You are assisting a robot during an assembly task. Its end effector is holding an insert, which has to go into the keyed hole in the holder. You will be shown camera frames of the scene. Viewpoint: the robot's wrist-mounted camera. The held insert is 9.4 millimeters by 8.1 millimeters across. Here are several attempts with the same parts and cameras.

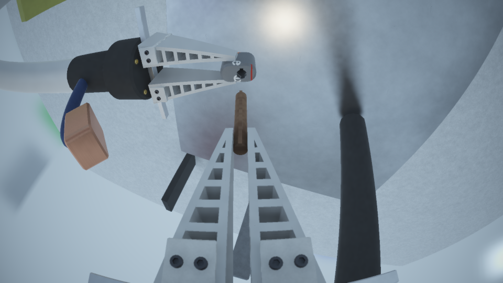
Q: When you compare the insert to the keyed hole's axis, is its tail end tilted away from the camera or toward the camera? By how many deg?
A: 0°

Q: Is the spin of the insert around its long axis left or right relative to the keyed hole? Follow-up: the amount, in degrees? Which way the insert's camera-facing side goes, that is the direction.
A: 0°
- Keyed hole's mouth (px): (241, 74)

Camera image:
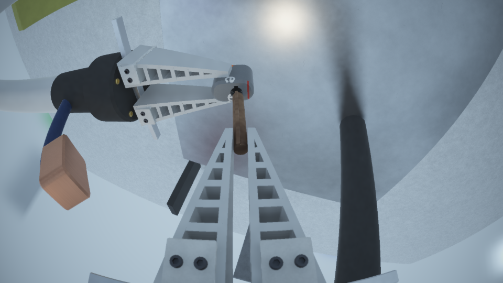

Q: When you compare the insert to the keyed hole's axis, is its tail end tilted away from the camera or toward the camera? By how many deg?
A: Toward, 1°

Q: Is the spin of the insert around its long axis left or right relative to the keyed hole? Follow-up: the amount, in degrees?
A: Left, 11°
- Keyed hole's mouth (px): (236, 92)
